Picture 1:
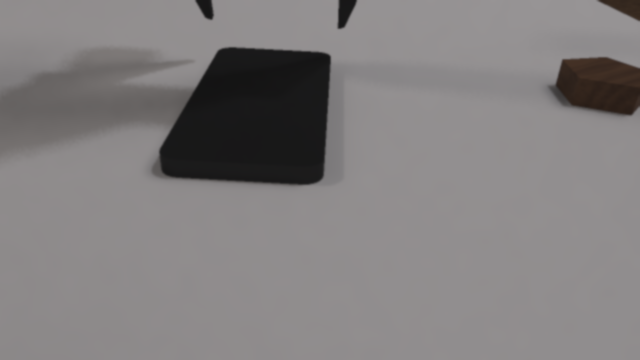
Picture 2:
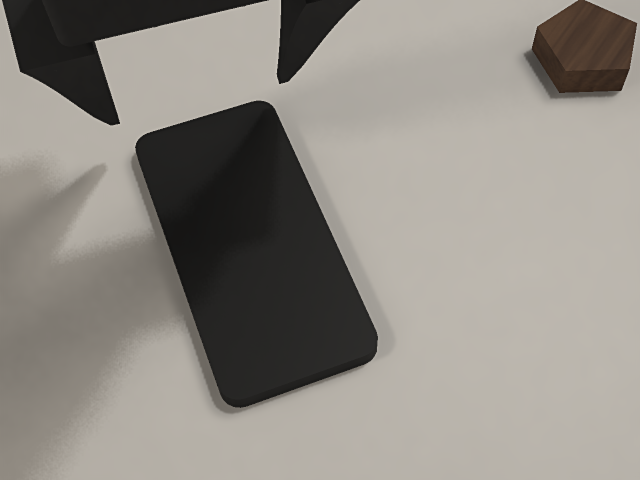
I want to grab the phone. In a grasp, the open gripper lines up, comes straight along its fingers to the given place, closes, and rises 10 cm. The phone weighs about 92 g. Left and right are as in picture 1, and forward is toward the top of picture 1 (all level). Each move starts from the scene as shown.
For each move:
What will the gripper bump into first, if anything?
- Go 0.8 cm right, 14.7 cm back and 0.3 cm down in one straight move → Nothing
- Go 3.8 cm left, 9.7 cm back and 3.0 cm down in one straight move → The phone
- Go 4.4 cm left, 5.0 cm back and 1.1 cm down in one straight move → Nothing
